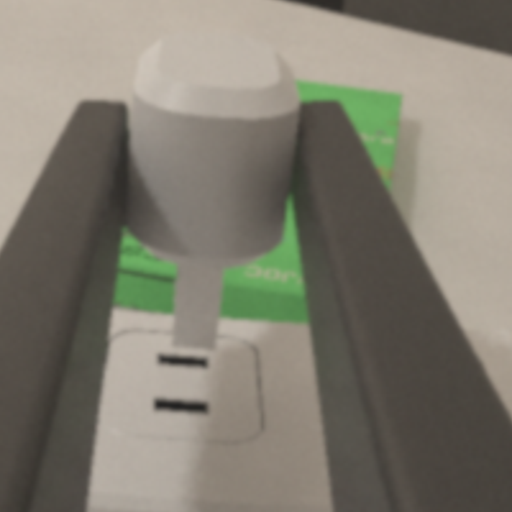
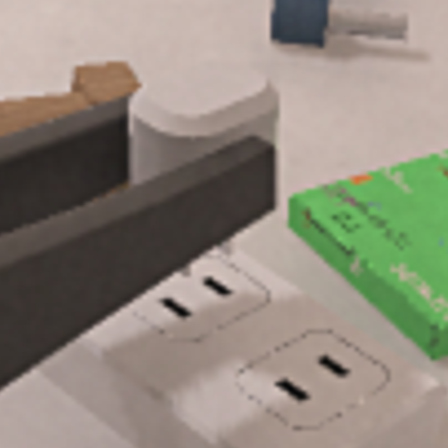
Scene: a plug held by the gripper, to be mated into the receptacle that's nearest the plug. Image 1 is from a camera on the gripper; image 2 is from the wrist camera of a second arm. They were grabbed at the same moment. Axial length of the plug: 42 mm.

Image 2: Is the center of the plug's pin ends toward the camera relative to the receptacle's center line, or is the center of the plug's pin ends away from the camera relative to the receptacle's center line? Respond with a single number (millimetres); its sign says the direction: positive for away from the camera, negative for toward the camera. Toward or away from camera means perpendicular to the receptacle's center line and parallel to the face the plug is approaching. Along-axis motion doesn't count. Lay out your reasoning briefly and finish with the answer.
Image 2: lower end at [200, 260], receptacle at [196, 297]
Image 1: lower end at [194, 325], receptacle at [182, 382]
Let g be the gap along the axis, d the offset away from image 2's camera, and s the offset to the right in image 2
s ≈ 0.5 mm
In image 2 it looks 8.1 mm out along the axis: 0.8 g + 0.6 d = 8.1
In image 1 it looks 1.0 mm across the axis (right is positive): -0.74 d + 0.68 s = 1.0
Solving: g = 10.8 mm, d = -0.9 mm
Final answer: -0.9
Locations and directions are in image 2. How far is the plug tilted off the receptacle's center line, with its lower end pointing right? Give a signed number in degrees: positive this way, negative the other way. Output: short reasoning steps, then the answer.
Lower end at [200, 260]
30 mm back along its center line: [204, 140]
If it were straight, that would be at [204, 140]
The difference has a component of 0.0 px right
At about 4.88 px/mm, that's 0.0 / 4.88 = 0.0 mm
Its rear end leans asin(0.0 / 30) = 0° that way
Final answer: 0
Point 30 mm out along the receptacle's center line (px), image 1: [197, 208]
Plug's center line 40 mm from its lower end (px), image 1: [217, 71]
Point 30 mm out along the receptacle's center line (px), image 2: [200, 183]
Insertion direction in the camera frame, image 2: [-0.10, 0.67, 0.73]
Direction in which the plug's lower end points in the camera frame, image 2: [-0.10, 0.67, 0.73]
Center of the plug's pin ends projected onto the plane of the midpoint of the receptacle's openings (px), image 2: [198, 299]
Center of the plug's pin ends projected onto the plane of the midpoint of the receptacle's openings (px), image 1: [188, 384]
